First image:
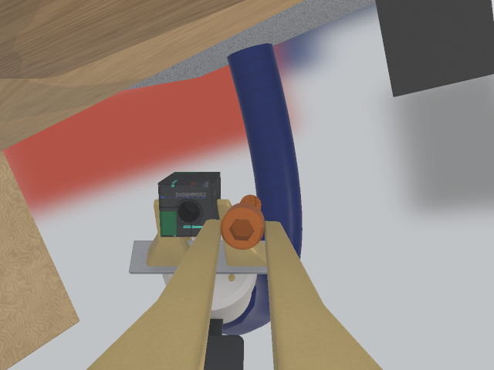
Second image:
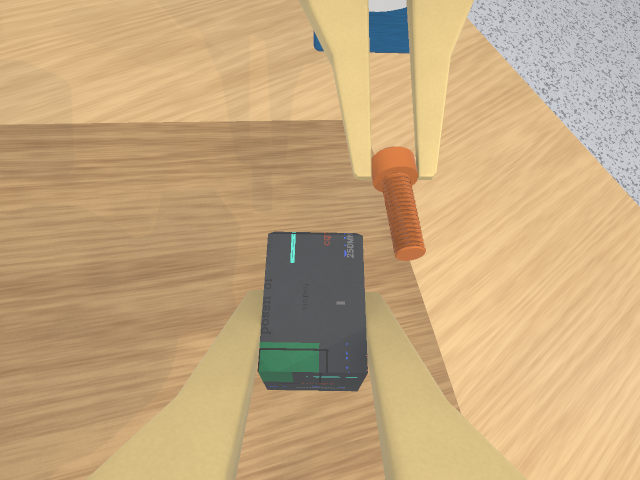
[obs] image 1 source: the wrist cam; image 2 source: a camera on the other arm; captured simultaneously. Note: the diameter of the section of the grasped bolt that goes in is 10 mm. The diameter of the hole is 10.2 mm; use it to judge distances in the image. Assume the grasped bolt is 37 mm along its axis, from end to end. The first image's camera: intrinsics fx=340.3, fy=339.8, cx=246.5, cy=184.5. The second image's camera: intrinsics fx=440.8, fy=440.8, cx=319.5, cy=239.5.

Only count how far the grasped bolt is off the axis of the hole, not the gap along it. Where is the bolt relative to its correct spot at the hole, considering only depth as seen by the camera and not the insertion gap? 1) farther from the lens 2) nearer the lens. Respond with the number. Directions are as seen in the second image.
1
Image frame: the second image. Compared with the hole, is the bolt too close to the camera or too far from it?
Too far
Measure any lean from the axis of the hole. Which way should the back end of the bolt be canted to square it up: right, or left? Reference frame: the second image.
It should be canted right.
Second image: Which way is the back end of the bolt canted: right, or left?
It's canted left.
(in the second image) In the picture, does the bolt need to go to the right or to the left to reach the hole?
It needs to go to the left.
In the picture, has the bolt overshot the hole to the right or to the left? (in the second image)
It has overshot to the right.
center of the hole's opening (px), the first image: (188, 212)
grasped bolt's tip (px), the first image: (250, 204)
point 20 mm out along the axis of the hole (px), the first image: (179, 225)
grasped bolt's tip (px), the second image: (410, 254)
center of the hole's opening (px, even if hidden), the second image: (317, 249)
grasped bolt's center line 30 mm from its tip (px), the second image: (394, 175)
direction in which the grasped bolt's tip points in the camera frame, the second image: [0.09, 0.88, -0.46]
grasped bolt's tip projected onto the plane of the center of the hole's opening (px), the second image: (410, 257)
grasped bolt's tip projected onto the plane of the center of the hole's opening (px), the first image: (250, 204)
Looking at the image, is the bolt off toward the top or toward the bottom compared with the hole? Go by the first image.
It's off toward the top of the image.
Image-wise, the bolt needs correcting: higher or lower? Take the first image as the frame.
Lower
